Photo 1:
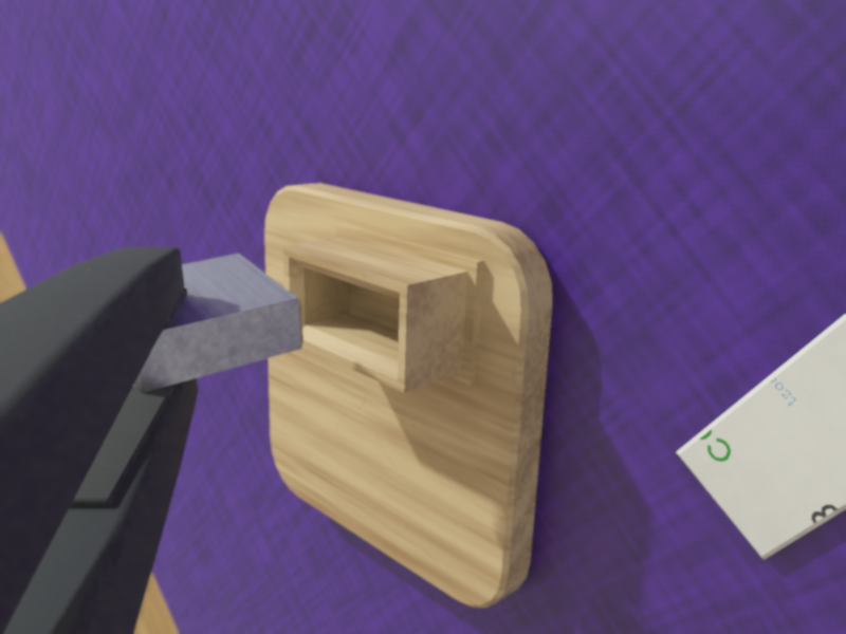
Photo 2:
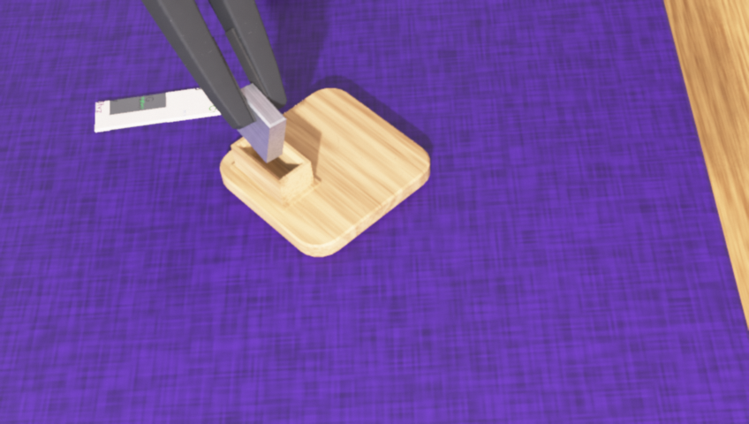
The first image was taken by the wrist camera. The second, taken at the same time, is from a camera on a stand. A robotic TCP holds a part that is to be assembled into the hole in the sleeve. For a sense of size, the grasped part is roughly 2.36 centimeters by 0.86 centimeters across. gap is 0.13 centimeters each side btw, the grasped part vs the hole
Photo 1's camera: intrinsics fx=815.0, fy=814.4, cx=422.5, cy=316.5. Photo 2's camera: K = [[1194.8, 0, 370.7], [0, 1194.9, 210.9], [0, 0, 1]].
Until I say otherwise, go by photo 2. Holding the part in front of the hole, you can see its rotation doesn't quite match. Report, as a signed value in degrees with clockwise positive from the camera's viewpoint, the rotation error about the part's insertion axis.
+3.6 degrees

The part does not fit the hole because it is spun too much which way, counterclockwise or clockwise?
clockwise

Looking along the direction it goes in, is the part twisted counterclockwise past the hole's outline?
No.

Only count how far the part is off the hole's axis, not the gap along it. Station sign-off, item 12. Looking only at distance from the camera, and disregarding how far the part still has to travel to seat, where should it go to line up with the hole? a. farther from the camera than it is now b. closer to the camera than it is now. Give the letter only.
a

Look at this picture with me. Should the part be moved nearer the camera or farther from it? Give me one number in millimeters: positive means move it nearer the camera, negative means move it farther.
-3.8 mm

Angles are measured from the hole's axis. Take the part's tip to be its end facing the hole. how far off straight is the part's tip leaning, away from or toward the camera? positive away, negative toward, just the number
+7.0°

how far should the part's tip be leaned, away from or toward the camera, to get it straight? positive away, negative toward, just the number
-7.0°

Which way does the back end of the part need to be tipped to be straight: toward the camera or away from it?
The back end needs to be tipped away from the camera.

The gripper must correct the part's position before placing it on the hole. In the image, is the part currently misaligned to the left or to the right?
To the left

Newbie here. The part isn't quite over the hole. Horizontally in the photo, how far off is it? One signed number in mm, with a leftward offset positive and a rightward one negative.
+4.0 mm

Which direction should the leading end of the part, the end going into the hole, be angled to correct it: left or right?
right

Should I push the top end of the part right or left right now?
Left
